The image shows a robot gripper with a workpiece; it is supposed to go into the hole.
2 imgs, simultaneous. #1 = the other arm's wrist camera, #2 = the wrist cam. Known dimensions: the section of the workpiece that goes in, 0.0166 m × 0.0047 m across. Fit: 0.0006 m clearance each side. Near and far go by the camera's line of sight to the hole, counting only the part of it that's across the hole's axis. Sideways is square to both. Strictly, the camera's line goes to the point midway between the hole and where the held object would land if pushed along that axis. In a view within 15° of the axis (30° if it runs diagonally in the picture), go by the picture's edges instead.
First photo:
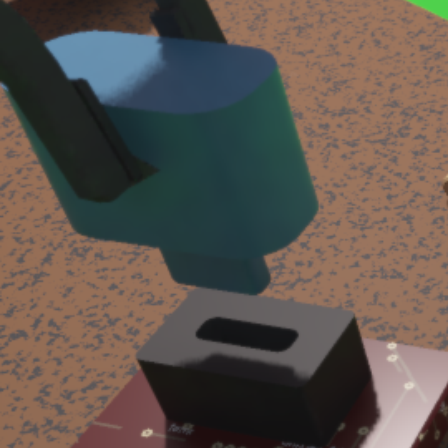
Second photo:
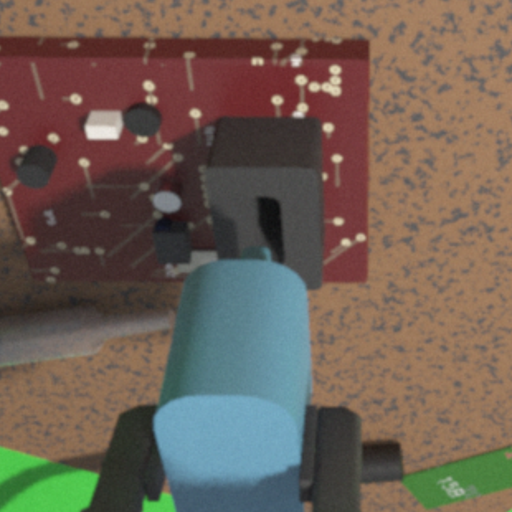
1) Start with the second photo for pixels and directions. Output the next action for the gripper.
It's lined up and straight, so slide it straight in.
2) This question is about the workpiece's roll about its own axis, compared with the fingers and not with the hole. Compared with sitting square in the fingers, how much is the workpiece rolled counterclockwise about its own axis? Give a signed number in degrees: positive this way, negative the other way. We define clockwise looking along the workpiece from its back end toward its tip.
0
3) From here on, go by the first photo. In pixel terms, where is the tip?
[222, 281]
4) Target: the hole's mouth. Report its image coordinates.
[246, 334]
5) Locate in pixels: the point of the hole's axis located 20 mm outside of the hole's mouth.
[209, 238]
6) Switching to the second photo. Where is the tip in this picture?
[259, 278]
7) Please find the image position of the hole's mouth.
[266, 232]
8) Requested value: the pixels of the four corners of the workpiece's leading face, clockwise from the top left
[242, 246], [269, 246], [274, 308], [249, 308]
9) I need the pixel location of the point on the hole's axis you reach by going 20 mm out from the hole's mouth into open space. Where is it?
[255, 318]
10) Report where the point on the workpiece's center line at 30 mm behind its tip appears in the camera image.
[239, 431]
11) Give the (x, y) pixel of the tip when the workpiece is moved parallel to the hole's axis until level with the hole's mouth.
[265, 231]
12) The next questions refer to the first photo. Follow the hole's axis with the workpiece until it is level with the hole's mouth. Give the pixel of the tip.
[243, 334]
